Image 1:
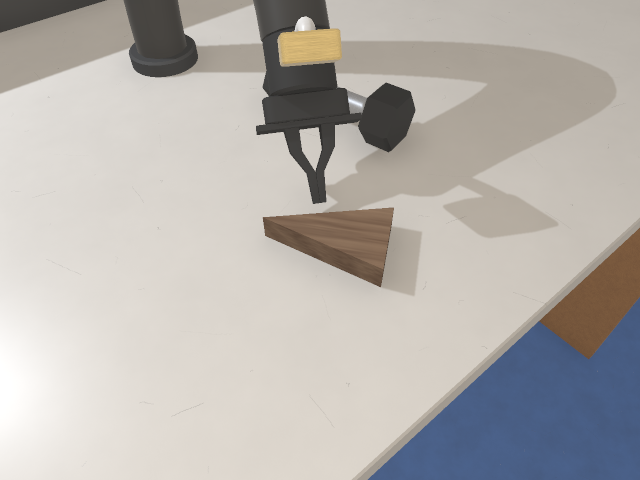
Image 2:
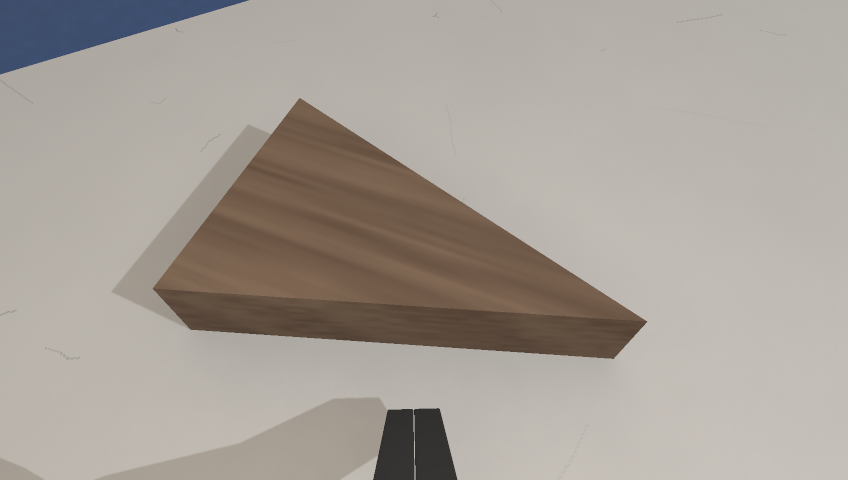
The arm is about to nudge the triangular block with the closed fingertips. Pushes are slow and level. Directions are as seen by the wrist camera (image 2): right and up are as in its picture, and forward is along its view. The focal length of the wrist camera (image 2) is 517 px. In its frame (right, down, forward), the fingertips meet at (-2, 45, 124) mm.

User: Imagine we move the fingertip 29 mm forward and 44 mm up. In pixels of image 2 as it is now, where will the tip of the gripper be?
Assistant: (416, 244)

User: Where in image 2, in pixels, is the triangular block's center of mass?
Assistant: (362, 248)

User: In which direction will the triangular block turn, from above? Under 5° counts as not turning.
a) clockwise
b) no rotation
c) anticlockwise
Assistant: c
